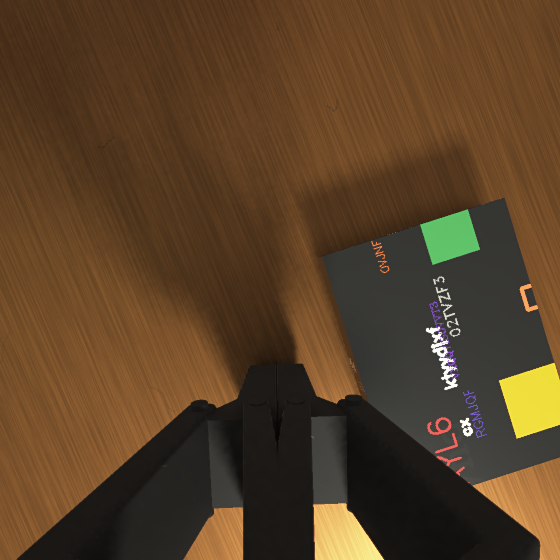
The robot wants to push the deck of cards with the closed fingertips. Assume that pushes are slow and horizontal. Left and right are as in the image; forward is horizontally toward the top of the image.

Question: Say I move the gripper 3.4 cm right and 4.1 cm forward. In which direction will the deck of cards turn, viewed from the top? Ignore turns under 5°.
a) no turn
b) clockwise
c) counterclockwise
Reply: b
